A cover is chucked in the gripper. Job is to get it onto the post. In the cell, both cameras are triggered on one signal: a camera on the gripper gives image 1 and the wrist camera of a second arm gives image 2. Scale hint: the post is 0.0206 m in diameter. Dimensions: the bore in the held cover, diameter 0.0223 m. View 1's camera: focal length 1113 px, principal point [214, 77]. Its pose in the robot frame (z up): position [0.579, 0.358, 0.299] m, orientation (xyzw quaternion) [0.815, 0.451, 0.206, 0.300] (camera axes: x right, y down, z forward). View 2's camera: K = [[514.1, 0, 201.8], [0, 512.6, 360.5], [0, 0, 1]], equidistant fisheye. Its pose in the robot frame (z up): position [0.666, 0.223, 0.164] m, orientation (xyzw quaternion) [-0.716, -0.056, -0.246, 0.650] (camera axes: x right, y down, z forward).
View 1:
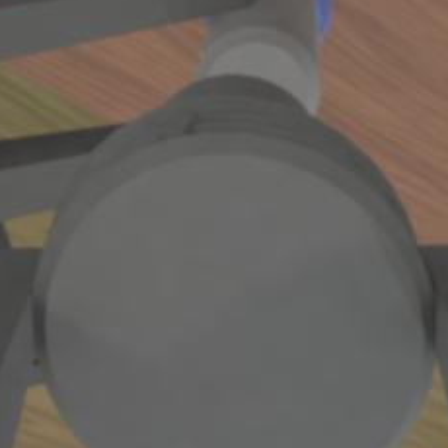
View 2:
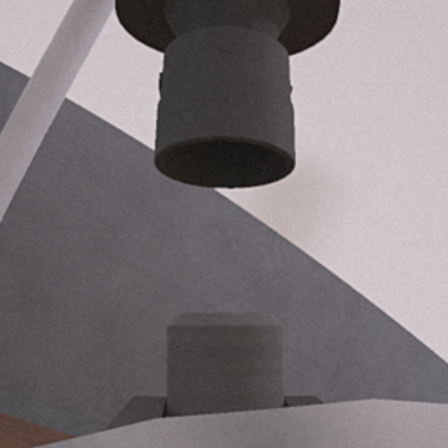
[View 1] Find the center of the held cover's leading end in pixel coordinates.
[232, 158]
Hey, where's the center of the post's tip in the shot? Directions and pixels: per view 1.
[256, 92]
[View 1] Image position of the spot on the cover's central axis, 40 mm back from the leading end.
[234, 311]
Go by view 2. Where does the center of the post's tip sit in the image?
[225, 314]
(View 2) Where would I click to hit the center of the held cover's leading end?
[224, 166]
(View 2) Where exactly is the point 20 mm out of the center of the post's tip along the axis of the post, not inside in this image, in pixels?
[224, 202]
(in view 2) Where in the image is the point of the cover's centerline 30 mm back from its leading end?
[226, 31]
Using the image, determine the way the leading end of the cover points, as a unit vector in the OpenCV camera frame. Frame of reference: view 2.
[-0.03, 1.00, 0.00]
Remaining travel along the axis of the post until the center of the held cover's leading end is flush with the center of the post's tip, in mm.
26.1 mm
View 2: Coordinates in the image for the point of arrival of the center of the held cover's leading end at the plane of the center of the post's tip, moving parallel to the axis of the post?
[225, 313]
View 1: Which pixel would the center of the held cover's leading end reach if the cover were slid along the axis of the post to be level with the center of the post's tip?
[243, 95]
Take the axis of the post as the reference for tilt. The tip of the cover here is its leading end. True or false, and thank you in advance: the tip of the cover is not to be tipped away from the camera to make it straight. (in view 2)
False
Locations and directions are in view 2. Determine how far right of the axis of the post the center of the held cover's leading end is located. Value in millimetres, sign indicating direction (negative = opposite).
0.0
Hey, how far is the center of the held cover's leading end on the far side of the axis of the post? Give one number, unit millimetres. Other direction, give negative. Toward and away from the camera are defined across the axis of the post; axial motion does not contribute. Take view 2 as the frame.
-2.1
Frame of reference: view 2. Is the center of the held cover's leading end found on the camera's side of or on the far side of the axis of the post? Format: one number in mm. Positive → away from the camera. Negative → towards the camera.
-2.1
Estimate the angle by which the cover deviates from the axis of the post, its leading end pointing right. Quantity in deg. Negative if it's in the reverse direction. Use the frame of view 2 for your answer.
-1
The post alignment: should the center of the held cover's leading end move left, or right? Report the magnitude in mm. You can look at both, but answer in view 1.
Right, 2.0 mm
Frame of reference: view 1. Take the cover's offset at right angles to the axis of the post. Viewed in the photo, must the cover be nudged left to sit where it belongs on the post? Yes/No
No
